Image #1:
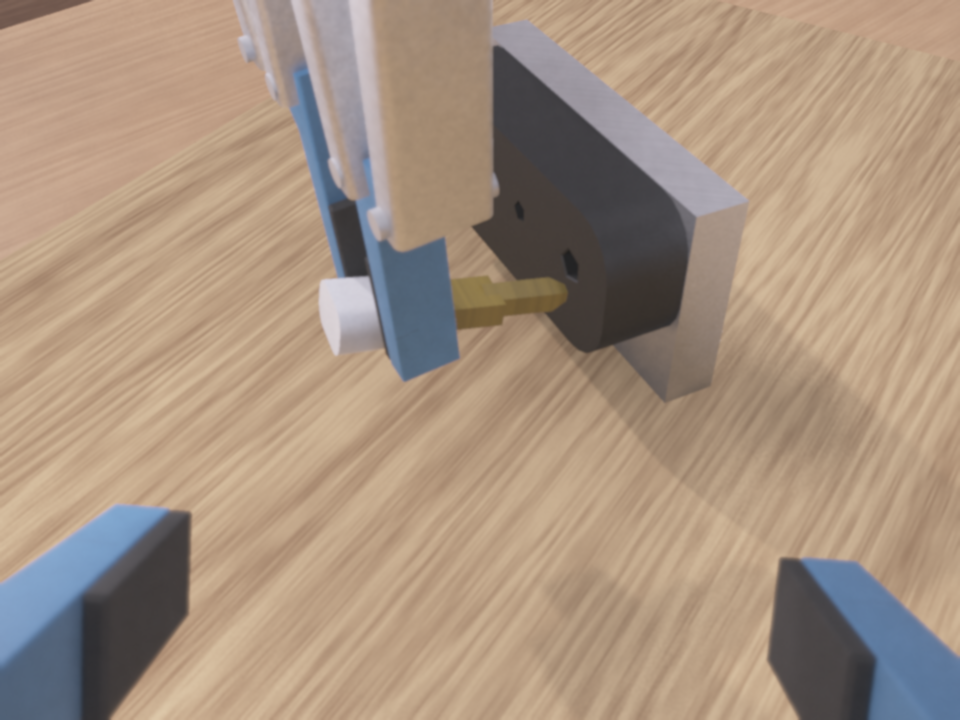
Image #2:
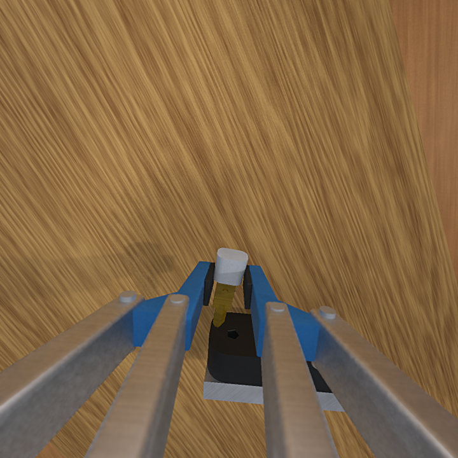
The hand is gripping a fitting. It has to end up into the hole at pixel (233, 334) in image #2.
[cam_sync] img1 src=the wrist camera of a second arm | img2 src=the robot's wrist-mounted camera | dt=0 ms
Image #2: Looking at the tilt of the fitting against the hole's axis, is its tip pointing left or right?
left
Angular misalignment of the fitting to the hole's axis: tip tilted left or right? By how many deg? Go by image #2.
left, 7 degrees
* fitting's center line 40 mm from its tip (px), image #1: [370, 313]
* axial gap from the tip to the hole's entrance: 7.2 mm
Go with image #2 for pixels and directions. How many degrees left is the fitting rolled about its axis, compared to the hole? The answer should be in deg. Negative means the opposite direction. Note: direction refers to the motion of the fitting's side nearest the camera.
0
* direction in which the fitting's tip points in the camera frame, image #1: [0.93, -0.12, 0.35]
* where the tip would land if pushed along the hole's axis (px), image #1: [594, 283]
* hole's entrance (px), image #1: [569, 265]
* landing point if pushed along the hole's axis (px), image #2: [216, 335]
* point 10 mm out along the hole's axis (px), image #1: [527, 278]
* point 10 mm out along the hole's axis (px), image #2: [234, 319]
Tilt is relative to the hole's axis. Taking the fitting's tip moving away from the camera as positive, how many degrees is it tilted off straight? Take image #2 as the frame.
8°
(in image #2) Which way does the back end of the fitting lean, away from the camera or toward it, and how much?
Toward the camera, 8 degrees.
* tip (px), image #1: [563, 292]
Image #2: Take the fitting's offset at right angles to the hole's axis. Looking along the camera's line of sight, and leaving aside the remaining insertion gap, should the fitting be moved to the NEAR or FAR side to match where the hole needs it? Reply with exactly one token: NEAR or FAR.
FAR
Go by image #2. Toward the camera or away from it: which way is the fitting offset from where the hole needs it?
Toward
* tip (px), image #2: [217, 325]
